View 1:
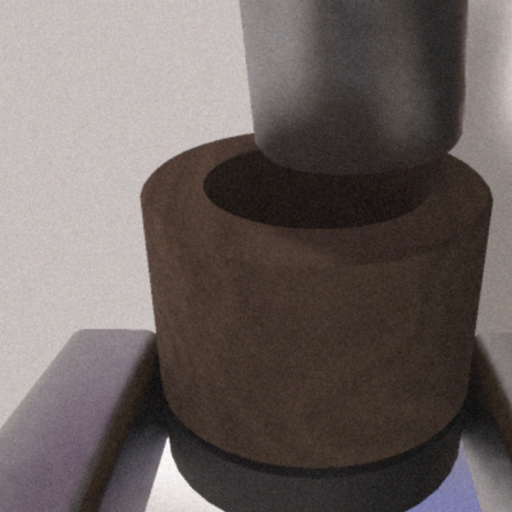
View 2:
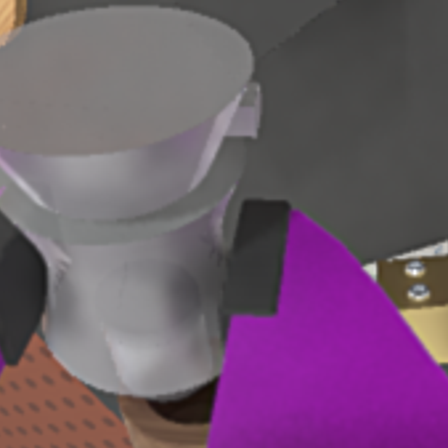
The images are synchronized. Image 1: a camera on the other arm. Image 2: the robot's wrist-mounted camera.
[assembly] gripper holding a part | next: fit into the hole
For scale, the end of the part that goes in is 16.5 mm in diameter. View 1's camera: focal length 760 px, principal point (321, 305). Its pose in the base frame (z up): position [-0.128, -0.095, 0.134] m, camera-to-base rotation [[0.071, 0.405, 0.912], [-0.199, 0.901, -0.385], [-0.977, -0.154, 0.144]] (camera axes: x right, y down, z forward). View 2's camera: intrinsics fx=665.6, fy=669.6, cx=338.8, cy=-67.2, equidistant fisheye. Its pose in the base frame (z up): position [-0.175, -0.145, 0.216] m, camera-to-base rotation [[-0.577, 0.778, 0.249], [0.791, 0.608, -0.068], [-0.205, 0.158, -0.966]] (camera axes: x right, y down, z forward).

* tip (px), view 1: (358, 138)
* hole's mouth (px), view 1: (317, 181)
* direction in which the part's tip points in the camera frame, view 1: [0.07, 0.86, 0.51]
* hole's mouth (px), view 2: (193, 387)
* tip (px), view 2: (165, 364)
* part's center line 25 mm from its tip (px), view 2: (139, 265)
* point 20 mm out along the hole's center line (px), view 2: (177, 306)
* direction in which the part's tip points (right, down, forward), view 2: [0.00, 0.96, 0.28]
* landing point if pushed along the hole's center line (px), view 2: (166, 370)
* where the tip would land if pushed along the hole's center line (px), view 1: (358, 157)
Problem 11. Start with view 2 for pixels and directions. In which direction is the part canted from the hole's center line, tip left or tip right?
right
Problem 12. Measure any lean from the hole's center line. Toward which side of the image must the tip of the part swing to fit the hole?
Left
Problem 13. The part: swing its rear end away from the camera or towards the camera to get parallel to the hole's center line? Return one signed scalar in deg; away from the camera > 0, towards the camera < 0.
4
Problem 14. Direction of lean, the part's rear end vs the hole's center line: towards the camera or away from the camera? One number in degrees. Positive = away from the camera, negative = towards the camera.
-4
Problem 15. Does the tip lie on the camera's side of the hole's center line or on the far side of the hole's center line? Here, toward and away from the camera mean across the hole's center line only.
far side
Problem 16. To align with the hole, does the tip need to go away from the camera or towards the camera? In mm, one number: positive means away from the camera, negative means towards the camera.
-5
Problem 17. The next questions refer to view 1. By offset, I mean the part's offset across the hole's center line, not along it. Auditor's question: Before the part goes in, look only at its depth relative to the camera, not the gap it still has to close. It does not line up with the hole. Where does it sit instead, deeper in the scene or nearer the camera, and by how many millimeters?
Deeper in the scene, 5 mm
